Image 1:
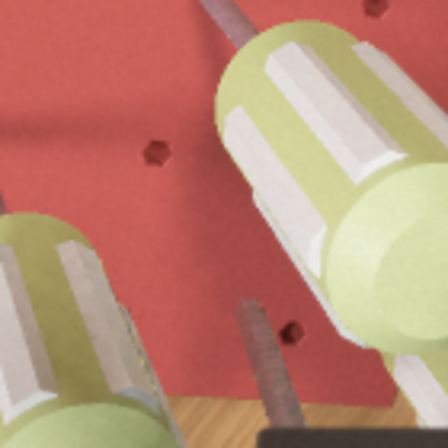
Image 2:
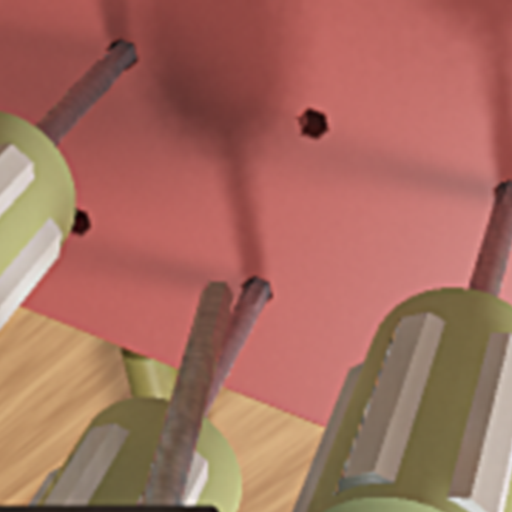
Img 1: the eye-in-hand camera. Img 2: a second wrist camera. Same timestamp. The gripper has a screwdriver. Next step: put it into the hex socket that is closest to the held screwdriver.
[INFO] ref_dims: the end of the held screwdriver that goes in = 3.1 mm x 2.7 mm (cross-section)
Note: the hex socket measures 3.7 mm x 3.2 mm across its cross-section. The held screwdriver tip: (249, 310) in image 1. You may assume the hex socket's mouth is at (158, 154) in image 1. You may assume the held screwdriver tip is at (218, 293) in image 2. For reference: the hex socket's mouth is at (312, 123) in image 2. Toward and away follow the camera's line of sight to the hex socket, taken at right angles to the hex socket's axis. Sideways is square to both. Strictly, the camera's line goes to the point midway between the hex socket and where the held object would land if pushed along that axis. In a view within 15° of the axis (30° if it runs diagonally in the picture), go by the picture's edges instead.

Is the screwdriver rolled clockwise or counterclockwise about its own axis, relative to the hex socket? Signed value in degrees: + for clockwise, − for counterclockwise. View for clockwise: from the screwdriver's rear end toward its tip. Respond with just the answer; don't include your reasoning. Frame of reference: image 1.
-15
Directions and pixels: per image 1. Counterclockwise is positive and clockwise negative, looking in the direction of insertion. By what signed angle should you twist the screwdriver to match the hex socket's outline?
-15°
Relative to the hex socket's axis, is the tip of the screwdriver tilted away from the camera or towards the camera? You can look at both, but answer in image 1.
Away
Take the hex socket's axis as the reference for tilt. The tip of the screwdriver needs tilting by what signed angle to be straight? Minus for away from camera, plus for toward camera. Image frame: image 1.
+6°
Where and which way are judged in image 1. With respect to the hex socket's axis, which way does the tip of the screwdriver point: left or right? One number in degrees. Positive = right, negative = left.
+5
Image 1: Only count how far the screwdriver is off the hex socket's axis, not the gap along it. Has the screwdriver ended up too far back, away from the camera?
No
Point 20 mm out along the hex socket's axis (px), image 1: (195, 220)
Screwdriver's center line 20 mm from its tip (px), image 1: (280, 402)
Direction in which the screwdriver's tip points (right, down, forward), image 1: [-0.20, -0.27, 0.94]
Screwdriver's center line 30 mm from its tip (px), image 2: (167, 479)
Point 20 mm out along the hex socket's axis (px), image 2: (273, 189)
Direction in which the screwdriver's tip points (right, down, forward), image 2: [0.20, -0.39, 0.90]
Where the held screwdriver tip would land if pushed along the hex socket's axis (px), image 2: (312, 130)
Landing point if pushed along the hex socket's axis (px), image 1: (156, 148)
